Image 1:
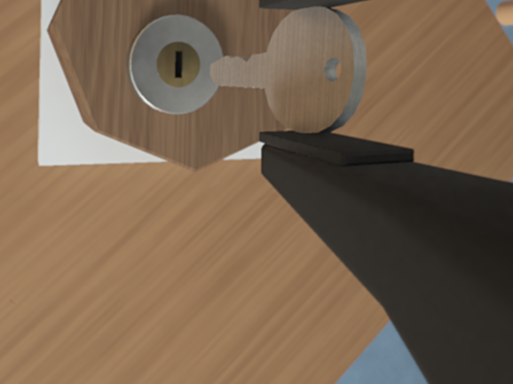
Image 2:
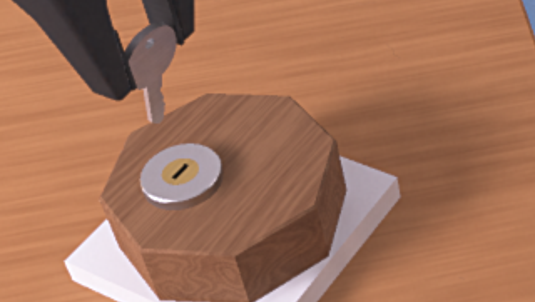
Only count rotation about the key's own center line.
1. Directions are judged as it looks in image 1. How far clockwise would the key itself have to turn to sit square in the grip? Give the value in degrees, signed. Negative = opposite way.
-4
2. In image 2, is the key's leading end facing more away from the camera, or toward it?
Away
